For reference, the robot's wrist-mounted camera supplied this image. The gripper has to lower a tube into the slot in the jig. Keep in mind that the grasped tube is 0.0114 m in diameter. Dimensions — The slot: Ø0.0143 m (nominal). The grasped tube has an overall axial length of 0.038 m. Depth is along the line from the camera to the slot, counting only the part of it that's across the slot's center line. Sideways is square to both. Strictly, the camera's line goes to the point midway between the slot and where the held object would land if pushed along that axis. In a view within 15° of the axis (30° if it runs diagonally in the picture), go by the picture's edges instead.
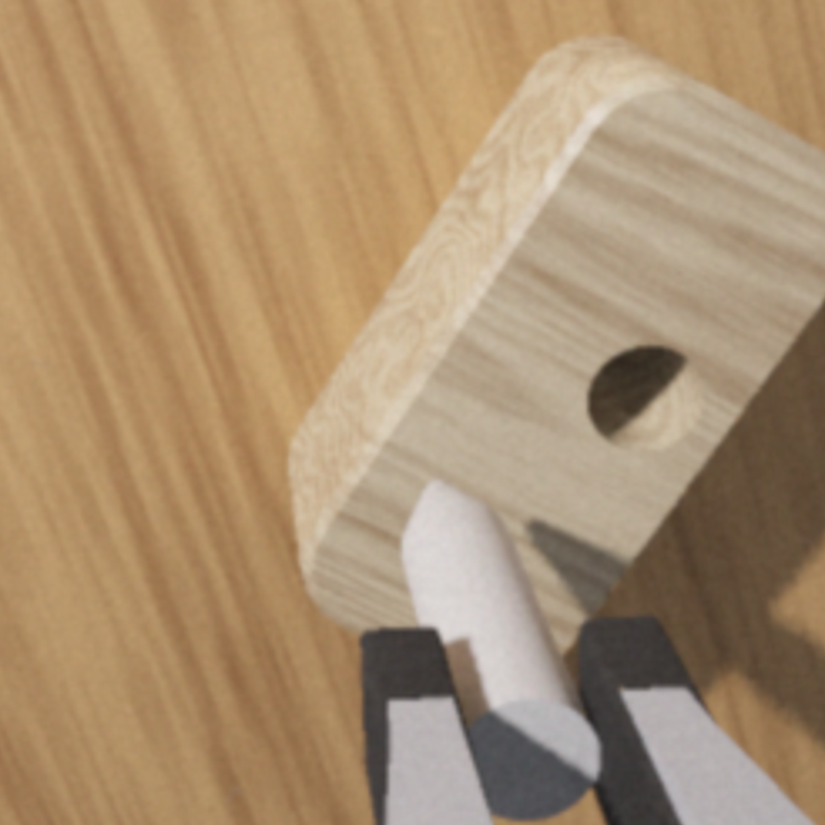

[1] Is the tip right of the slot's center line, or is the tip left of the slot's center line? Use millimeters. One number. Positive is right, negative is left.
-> -26.3
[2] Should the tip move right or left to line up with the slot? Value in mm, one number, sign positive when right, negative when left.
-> +26.3
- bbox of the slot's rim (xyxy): [586, 345, 704, 451]
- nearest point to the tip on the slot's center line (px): (684, 452)
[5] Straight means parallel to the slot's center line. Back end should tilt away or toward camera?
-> away
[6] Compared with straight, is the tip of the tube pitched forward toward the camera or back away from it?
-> The tip is pitched back away from the camera.
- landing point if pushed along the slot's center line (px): (418, 434)
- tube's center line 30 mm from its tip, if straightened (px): (508, 699)
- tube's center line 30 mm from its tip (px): (504, 690)
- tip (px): (437, 491)
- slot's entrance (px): (645, 398)
